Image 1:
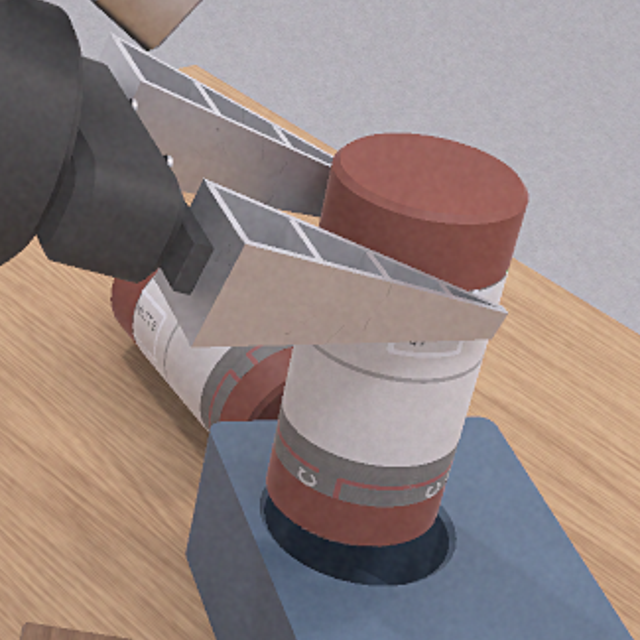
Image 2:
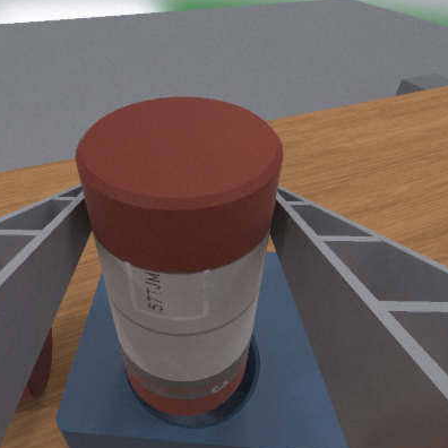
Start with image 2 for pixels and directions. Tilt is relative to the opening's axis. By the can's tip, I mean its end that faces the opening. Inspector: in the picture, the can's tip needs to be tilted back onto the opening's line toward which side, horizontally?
Left

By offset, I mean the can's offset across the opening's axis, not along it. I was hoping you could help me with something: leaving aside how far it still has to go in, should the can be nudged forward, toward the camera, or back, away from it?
back

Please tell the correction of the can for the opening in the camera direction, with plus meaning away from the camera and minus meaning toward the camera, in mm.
+3.2 mm

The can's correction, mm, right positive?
3.5 mm

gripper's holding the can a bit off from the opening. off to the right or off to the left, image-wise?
to the left
